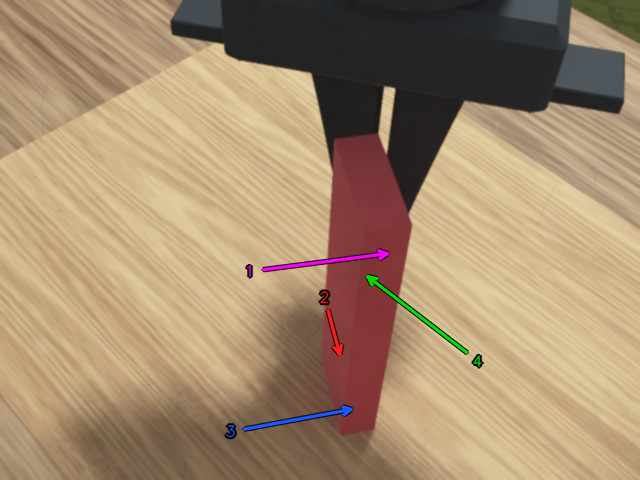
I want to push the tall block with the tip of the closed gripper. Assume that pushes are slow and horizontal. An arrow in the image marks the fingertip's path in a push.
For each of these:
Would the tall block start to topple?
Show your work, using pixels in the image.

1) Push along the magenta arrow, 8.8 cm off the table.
Center of mass: [357, 304]
Path: [263, 269] to [387, 253]
The push is 8.8 cm up, and the edge of the base is 0.7 cm past the center of mass.
Tipping takes table friction over about 0.1, and most tables have more.
Answer: Yes
